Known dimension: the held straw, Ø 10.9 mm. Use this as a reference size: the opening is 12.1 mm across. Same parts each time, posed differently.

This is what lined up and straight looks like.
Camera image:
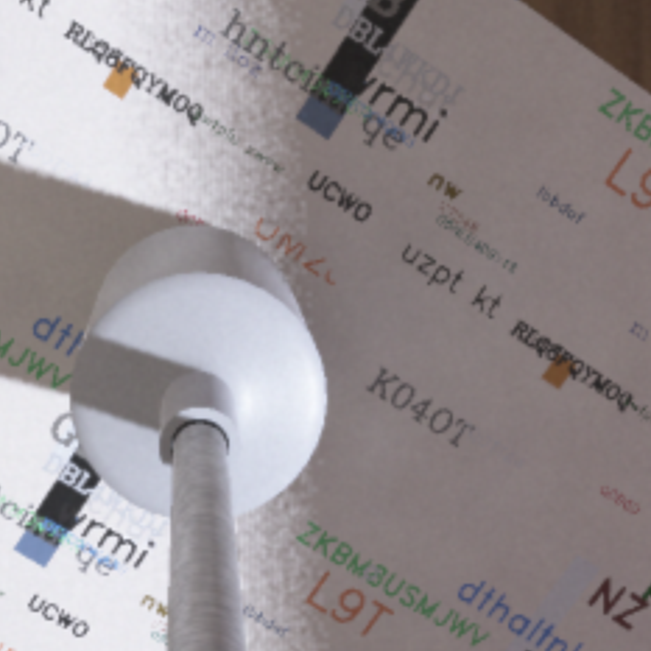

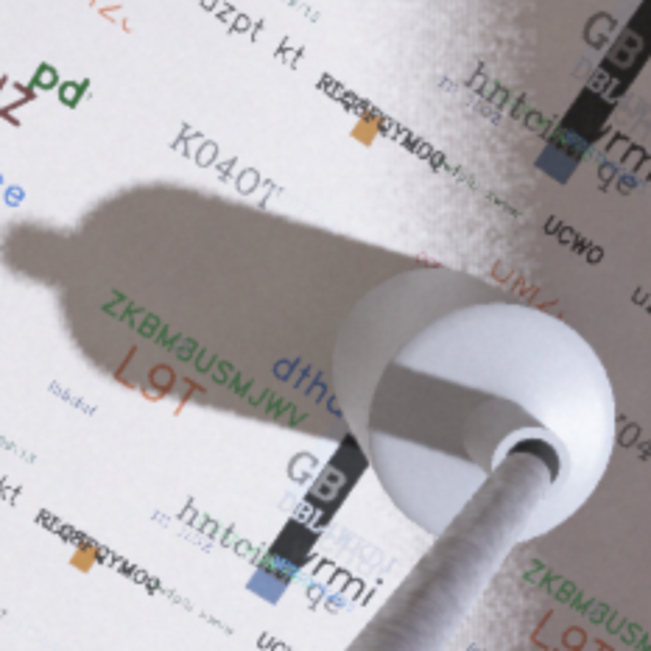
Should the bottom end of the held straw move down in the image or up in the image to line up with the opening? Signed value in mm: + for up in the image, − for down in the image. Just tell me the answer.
-2
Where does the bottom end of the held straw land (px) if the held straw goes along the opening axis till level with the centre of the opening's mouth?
[500, 455]
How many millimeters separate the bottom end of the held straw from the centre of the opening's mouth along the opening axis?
20 mm

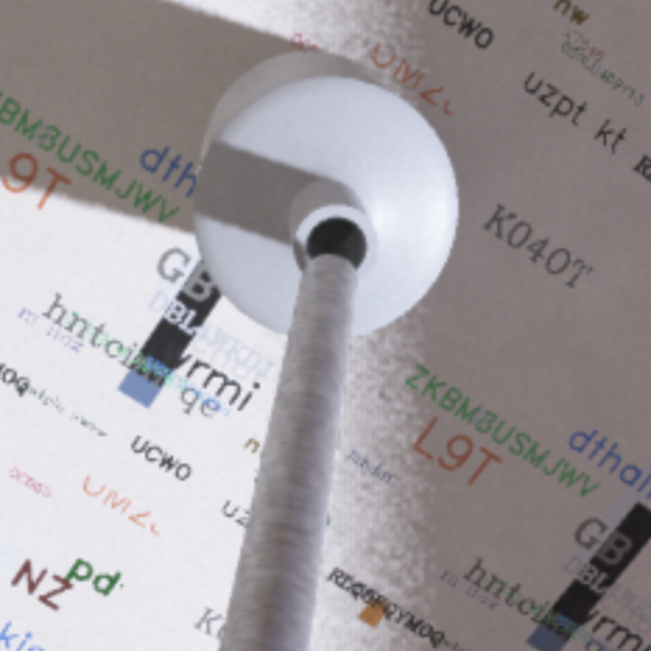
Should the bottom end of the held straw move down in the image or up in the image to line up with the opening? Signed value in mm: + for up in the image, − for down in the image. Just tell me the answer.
5
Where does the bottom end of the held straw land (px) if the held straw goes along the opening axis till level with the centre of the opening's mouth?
[326, 270]
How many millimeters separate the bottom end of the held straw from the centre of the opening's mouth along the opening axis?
Hard to tell when looking along the axis: about 0 to 17 mm. A side view would help.

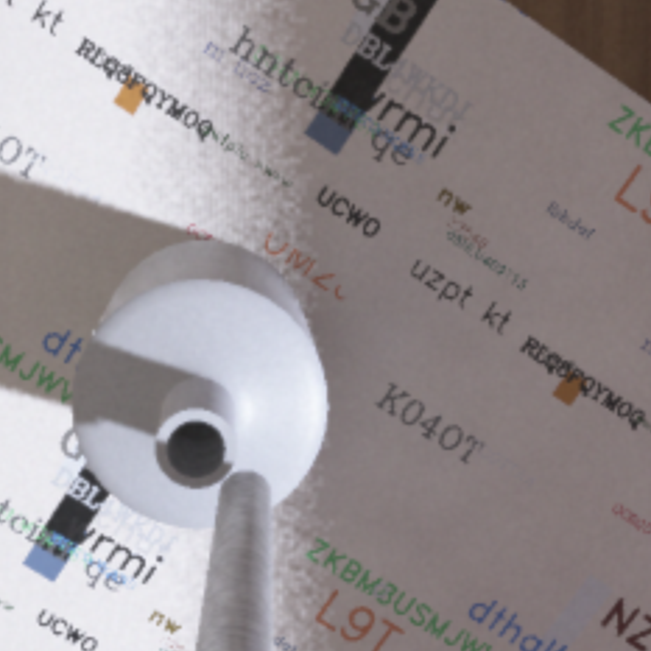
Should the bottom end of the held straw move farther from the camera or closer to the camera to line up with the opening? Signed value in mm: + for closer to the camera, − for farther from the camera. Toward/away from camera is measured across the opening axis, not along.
9
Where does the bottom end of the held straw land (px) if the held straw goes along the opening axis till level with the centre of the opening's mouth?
[245, 493]
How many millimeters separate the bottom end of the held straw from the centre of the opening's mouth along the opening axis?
Hard to tell when looking along the axis: about 0 to 10 mm. A side view would help.

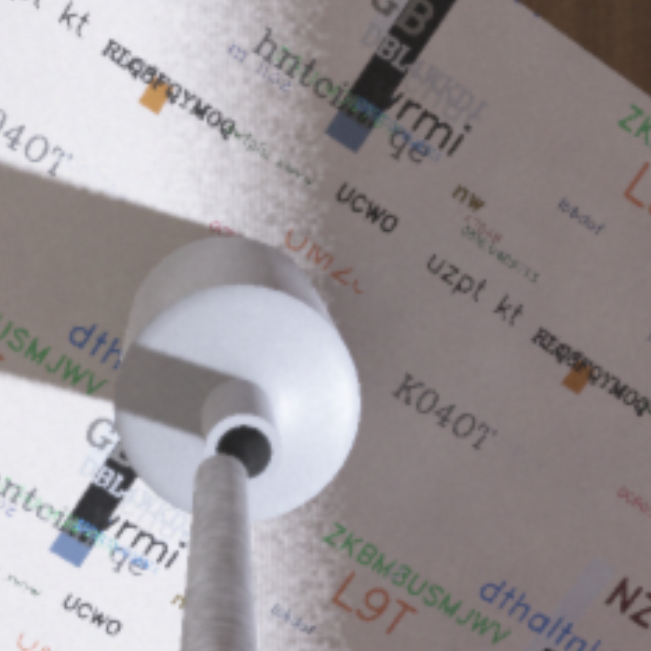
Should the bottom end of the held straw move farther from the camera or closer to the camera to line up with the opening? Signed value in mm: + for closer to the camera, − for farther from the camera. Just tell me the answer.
1
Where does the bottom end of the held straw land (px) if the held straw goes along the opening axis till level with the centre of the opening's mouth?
[219, 460]
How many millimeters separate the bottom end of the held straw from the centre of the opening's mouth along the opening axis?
13 mm

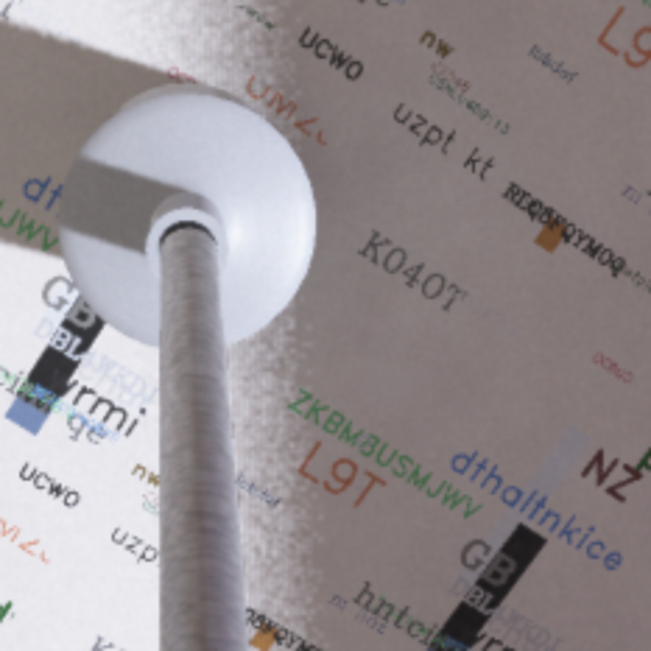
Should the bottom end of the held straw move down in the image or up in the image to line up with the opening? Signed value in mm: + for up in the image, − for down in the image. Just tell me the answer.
-2
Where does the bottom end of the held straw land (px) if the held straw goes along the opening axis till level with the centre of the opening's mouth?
[188, 241]
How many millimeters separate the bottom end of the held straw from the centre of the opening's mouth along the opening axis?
Hard to tell when looking along the axis: about 0 to 26 mm. A side view would help.

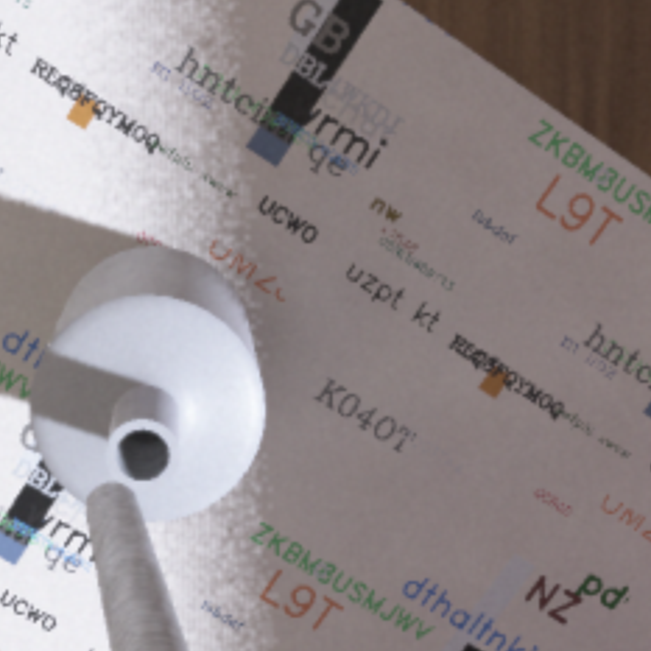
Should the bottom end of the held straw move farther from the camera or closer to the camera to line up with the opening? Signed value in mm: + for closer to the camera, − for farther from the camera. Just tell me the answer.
3
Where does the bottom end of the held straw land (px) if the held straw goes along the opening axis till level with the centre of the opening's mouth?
[119, 463]
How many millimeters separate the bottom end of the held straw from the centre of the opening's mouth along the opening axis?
30 mm

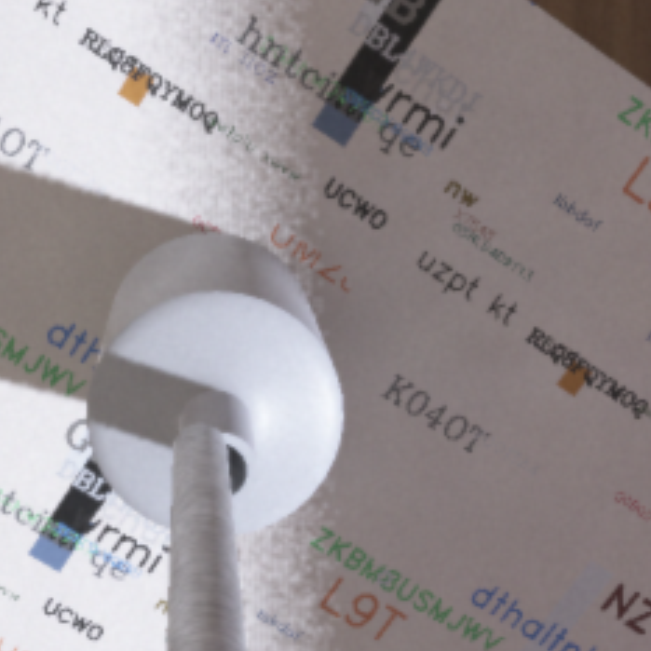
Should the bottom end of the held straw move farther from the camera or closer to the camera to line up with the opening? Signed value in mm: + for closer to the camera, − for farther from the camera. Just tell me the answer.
-5
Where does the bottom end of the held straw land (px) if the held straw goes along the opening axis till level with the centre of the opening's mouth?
[200, 449]
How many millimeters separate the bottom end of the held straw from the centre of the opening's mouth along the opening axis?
0 mm
